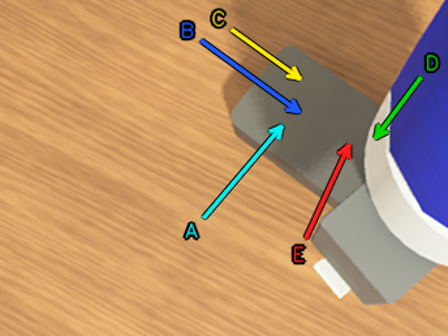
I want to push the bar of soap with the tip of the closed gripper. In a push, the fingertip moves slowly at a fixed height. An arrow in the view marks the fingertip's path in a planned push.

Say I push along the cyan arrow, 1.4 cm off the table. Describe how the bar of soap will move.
It slides, and turns clockwise by about 20° (seen from above).
